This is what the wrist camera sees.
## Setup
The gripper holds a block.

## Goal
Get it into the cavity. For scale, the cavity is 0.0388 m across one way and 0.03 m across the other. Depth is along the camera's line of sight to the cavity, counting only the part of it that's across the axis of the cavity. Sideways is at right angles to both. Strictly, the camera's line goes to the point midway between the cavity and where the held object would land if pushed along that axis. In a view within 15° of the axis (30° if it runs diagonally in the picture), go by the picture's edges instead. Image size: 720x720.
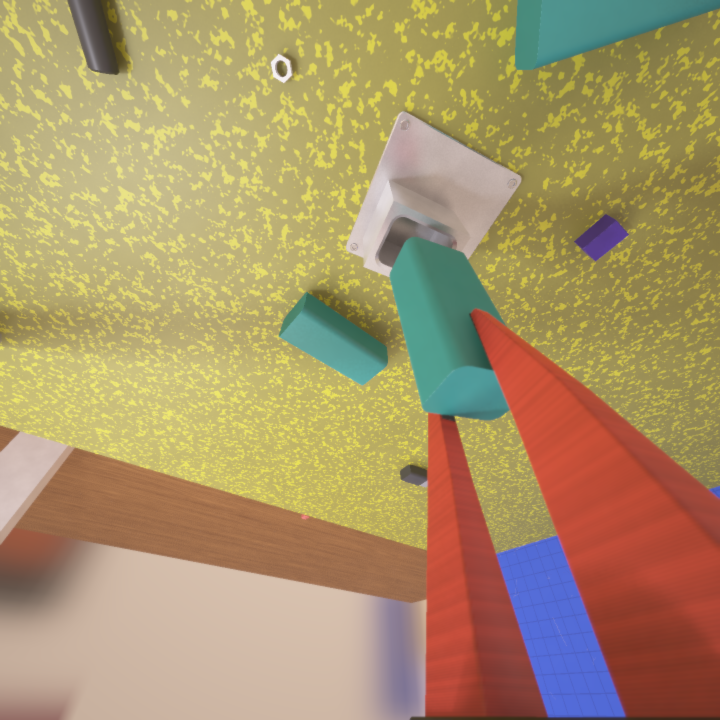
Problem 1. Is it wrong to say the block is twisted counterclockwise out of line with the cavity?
No

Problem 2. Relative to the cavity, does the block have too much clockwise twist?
No.

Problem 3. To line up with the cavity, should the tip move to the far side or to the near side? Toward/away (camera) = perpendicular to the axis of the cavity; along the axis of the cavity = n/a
near side

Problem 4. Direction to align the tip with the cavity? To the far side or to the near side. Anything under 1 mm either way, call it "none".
near side

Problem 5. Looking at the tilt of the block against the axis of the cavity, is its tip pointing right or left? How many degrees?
left, 2.1 deg

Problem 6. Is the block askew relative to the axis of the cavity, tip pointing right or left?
left

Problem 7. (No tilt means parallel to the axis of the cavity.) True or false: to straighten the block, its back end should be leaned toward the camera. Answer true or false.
true

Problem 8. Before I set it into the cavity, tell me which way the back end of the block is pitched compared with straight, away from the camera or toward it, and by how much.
Away from the camera by 7.4°
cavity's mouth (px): (415, 252)
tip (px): (426, 267)
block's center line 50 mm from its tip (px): (450, 326)
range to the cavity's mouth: 20.0 cm
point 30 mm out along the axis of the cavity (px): (422, 276)
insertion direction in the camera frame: [0.00, -0.67, 0.74]
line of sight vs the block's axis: 35.7 deg
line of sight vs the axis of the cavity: 25.1 deg
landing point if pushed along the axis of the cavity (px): (423, 257)
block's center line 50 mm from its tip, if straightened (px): (444, 318)
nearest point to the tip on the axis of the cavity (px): (418, 262)
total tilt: 7.7 deg
